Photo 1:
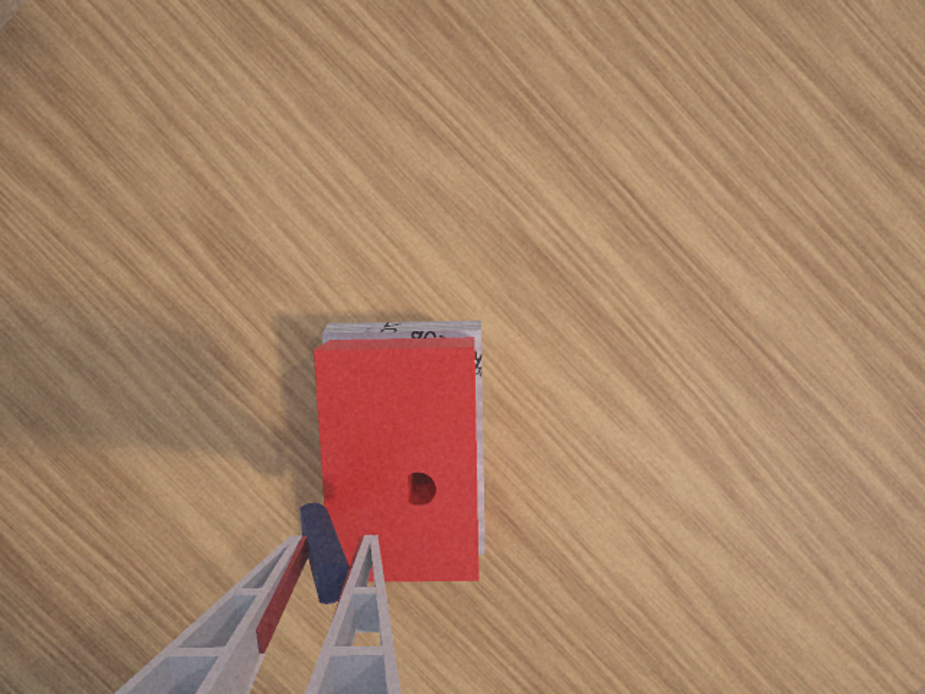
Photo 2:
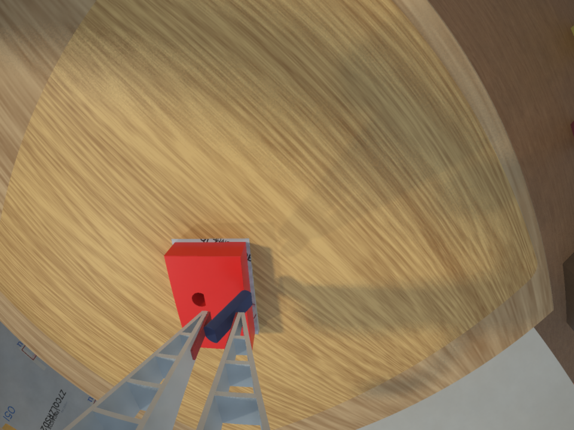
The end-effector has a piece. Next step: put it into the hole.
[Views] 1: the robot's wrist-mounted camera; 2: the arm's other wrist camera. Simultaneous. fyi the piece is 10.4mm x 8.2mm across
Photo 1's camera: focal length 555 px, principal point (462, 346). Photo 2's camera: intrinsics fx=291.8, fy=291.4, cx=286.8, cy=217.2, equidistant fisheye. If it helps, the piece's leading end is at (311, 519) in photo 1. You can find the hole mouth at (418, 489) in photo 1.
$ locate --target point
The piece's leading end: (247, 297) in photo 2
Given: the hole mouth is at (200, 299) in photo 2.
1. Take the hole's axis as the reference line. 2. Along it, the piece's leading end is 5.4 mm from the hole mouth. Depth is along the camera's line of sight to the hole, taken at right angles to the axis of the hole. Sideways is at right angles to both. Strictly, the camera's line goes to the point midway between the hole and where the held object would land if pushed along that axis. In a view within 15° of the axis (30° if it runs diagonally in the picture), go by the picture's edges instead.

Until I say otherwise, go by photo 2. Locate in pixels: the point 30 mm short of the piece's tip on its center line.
(217, 328)
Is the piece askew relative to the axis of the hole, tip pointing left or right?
Right
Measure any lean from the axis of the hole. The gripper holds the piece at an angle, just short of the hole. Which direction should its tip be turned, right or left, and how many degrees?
Left, 21.3 degrees
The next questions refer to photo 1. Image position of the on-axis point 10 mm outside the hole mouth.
(414, 504)
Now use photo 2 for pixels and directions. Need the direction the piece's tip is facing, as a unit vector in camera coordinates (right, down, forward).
[0.41, -0.33, 0.85]
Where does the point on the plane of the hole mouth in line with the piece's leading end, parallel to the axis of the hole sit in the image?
(248, 292)
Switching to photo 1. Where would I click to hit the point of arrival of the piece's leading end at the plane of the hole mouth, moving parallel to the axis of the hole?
(316, 511)
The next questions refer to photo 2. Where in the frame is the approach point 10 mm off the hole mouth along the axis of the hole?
(195, 309)
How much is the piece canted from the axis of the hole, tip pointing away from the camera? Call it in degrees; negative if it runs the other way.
-9.7
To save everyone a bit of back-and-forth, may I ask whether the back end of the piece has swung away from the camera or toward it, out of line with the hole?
Away
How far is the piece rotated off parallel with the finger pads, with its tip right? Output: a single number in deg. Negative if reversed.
23.3
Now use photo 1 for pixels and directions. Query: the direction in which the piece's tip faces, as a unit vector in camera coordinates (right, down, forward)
[-0.38, -0.14, 0.91]
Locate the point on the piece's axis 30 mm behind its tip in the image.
(327, 571)
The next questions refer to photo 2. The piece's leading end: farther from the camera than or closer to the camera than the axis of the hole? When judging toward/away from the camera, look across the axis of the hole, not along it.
Closer
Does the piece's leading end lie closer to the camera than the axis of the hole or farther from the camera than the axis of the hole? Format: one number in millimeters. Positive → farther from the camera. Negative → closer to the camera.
-18.1
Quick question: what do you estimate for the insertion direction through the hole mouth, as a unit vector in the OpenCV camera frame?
[0.01, -0.34, 0.94]
